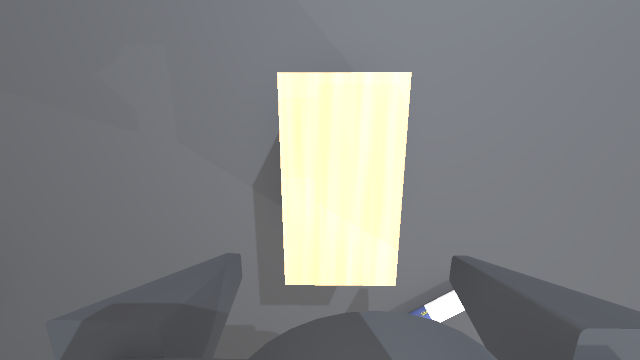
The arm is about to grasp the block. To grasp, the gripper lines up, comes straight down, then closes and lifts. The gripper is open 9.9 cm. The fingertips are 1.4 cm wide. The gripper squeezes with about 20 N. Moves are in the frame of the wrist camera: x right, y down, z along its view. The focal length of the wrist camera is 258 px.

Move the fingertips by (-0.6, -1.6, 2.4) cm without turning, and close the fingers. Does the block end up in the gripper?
Yes

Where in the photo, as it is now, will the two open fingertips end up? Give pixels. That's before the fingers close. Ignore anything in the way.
(243, 224) and (417, 225)
